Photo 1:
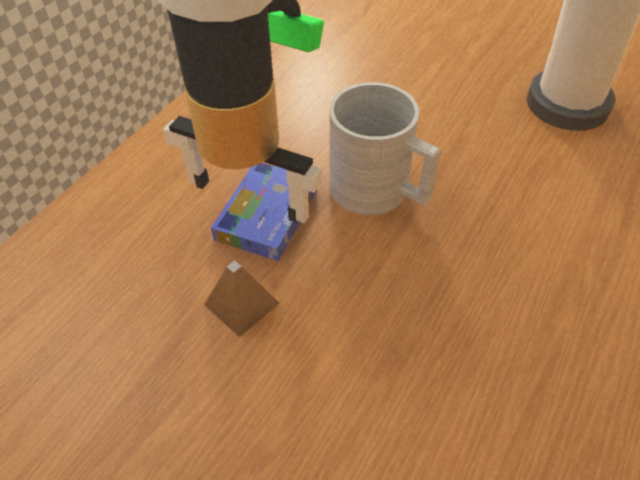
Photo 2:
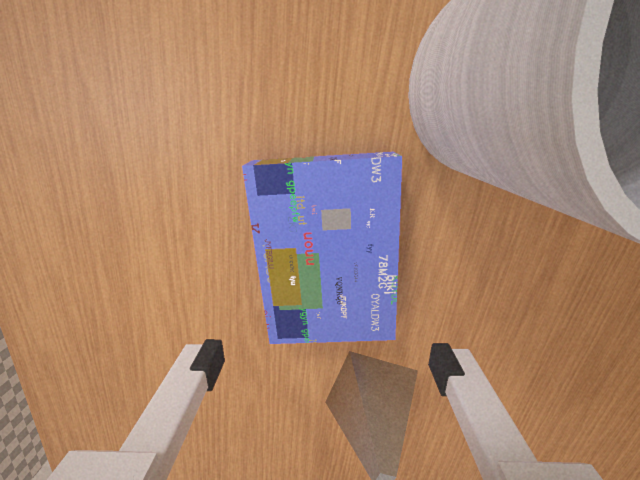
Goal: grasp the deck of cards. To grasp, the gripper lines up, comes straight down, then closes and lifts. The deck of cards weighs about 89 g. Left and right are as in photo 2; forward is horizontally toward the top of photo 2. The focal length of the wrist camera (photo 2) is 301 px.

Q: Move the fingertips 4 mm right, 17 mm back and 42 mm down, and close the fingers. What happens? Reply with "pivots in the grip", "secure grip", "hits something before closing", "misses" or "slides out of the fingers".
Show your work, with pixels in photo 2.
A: Open fingertips: (259, 321) and (409, 324)
Their height above the table: 5 mm
Way in: clear.
The fingers overlap it by 13 mm from their tips.
Width at the pads: 65 mm
Once gripped, the pads press on it head-on.
Weight: about 89 g
Center of mass: (327, 254), 45 mm horizontally from the middle of where it's gripped
The pads can hold that.
Answer: secure grip
